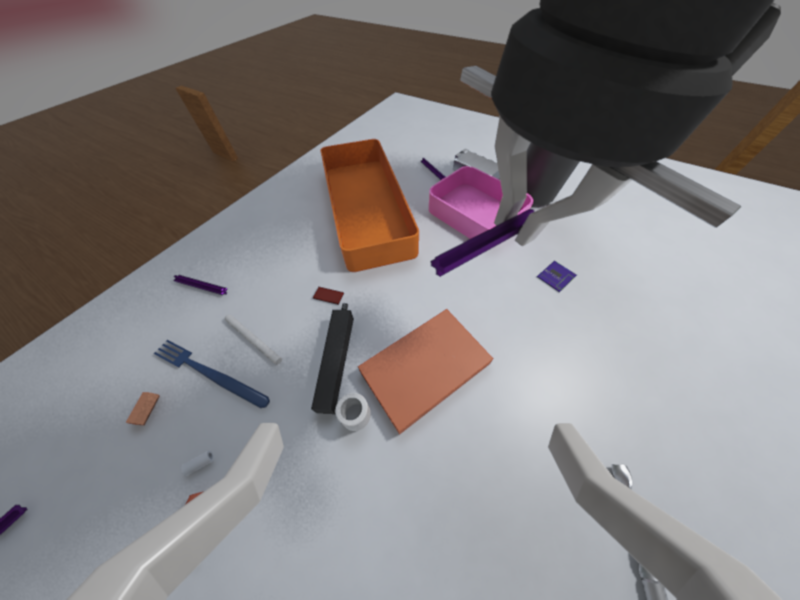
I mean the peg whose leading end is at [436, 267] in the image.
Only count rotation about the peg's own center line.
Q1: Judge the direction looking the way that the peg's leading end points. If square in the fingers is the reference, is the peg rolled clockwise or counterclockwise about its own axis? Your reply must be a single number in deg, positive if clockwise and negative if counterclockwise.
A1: 23

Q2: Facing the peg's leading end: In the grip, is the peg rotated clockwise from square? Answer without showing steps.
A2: no
